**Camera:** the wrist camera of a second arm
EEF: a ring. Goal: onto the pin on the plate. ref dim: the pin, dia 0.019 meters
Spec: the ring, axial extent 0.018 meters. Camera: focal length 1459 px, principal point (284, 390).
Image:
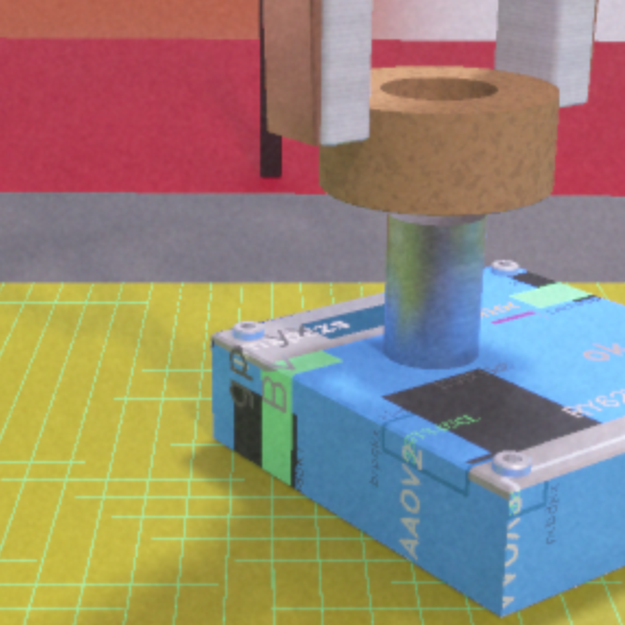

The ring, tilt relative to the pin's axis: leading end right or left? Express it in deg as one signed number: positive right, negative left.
0
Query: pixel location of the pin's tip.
(437, 211)
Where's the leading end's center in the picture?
(435, 184)
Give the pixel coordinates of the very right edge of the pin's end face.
(487, 213)
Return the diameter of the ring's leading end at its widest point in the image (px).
233
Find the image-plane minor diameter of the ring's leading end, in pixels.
60
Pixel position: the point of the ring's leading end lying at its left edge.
(319, 181)
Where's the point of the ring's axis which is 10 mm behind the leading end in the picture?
(437, 132)
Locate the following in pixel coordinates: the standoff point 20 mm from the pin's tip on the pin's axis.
(441, 107)
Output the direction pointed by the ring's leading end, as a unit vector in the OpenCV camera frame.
[0.00, 0.92, 0.39]
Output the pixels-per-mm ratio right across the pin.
5.3
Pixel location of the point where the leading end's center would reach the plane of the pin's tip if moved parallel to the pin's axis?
(434, 210)
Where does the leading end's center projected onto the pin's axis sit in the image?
(438, 185)
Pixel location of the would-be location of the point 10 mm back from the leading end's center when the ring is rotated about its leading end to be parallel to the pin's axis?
(437, 132)
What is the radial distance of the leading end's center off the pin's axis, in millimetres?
0.9
